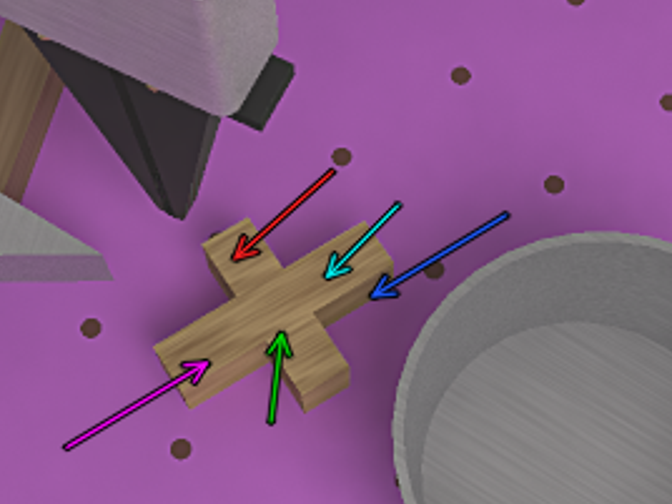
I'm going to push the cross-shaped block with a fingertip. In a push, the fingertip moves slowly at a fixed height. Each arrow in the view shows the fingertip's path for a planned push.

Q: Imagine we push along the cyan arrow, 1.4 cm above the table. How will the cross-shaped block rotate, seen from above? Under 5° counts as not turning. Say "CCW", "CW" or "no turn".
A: no turn
